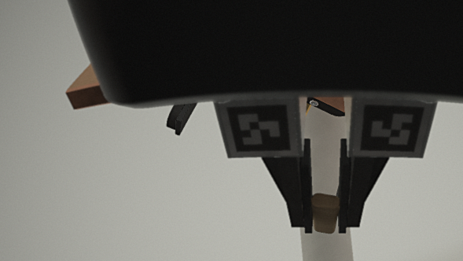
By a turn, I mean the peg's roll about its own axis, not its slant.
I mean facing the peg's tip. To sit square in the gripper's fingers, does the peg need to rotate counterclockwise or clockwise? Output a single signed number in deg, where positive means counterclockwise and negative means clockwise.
-10
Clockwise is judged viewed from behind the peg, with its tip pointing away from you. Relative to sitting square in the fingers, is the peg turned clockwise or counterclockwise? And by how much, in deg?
10° clockwise
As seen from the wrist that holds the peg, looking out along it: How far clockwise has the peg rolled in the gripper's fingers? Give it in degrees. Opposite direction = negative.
10
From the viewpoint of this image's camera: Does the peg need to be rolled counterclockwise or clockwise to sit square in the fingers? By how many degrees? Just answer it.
10° counterclockwise
